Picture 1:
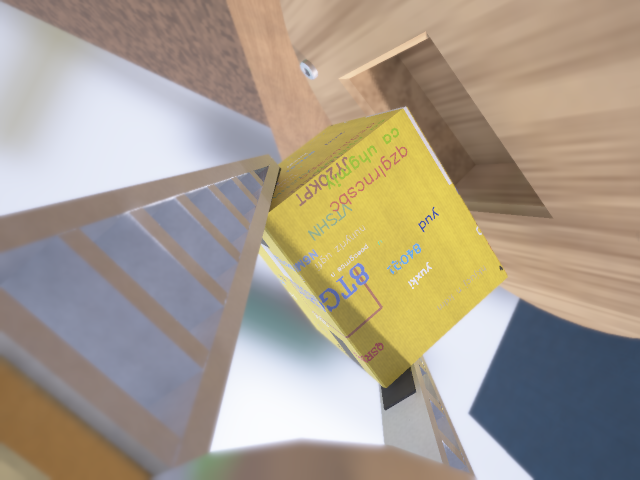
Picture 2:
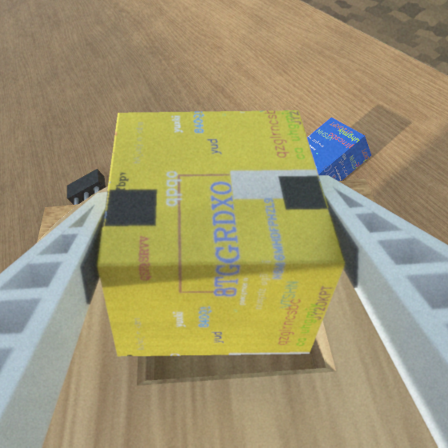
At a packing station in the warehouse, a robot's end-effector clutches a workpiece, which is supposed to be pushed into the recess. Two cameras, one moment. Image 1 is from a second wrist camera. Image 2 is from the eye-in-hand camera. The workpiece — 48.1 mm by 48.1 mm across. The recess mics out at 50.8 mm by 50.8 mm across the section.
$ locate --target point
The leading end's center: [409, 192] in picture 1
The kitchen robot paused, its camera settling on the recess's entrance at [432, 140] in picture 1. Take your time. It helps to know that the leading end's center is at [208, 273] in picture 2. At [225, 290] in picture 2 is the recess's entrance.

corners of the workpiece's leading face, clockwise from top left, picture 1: [330, 124], [407, 105], [509, 275], [411, 249]
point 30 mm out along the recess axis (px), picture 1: [357, 213]
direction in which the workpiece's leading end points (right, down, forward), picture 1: [0.76, -0.62, 0.20]
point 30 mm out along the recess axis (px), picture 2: [222, 232]
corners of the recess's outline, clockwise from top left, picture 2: [147, 233], [290, 221], [326, 364], [144, 377]
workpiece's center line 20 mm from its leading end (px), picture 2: [210, 230]
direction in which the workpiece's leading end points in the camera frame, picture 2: [0.01, 0.72, 0.69]
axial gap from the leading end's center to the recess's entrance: 1.61 cm
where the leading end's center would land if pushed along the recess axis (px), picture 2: [211, 302]
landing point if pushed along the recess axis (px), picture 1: [449, 152]

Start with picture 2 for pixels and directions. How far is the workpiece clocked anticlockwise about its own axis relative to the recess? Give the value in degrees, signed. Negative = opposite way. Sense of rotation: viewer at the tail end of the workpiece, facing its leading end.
-1

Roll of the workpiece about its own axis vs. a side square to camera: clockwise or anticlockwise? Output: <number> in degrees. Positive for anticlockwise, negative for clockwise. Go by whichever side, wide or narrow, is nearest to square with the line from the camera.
6

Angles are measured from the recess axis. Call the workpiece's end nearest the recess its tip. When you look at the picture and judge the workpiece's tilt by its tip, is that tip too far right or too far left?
The tip is too far left.

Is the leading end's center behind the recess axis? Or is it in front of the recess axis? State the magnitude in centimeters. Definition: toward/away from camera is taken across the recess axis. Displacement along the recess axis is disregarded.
0.38 cm in front

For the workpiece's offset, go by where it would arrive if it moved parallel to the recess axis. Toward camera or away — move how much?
3.8 mm away from the camera.
